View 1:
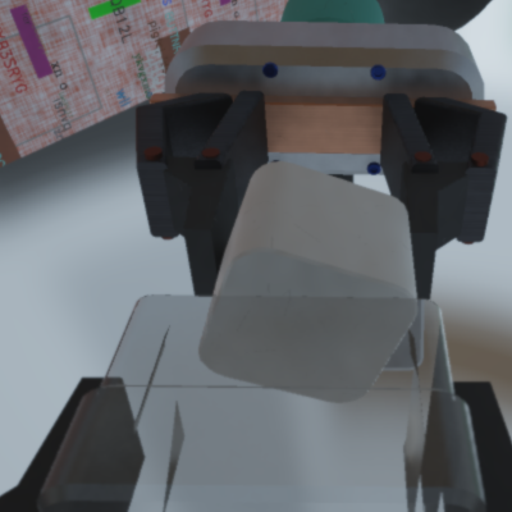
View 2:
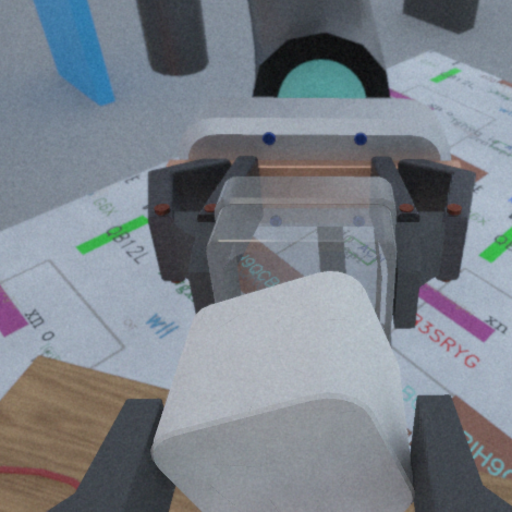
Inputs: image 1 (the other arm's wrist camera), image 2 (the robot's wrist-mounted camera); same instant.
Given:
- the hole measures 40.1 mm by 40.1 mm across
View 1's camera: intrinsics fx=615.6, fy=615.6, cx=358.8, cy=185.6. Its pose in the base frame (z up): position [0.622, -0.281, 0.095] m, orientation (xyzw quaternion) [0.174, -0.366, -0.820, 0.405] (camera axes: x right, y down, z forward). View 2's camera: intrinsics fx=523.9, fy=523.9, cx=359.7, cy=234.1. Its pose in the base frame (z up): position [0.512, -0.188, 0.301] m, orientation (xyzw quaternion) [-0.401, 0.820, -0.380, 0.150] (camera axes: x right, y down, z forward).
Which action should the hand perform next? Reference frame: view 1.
Twist the held part 20° clockwise, as seen from its back end. Move the held part 1 mm left and 7 mm towards the camera. Then slide it straight in.

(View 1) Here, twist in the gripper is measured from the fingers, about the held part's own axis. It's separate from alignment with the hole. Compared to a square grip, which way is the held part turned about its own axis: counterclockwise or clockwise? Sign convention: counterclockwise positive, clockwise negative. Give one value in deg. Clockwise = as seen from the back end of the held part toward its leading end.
+20
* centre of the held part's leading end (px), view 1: (304, 335)
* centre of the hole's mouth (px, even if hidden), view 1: (293, 395)
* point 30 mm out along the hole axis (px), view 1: (305, 276)
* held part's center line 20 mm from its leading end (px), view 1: (311, 269)
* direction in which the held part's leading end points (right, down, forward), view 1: [0.00, 0.57, -0.82]
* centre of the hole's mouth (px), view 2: (305, 313)
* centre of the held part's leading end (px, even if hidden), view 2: (300, 349)
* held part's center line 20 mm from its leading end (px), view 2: (294, 426)
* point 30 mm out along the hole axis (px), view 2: (297, 405)
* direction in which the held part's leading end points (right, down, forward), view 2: [-0.04, -0.56, 0.83]
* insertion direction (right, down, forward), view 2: [-0.03, -0.55, 0.84]
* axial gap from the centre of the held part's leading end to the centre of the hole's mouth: 21 mm
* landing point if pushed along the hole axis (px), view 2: (305, 291)
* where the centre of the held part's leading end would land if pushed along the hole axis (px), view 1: (296, 422)
